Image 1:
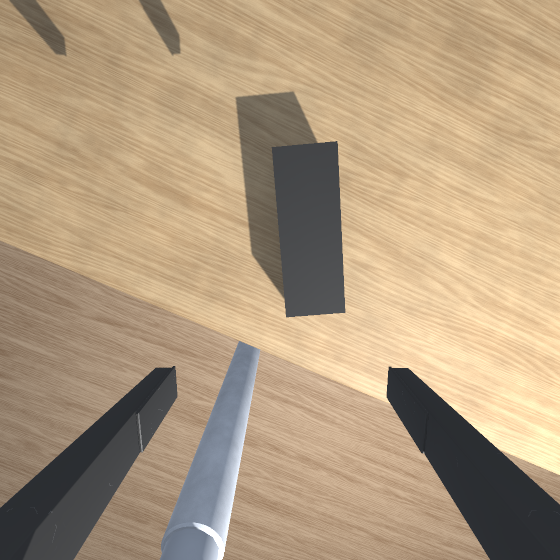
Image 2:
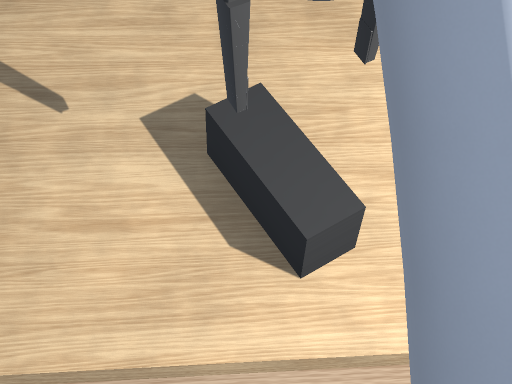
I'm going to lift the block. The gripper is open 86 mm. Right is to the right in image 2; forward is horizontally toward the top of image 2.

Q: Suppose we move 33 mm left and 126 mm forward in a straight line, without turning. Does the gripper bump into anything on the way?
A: No.
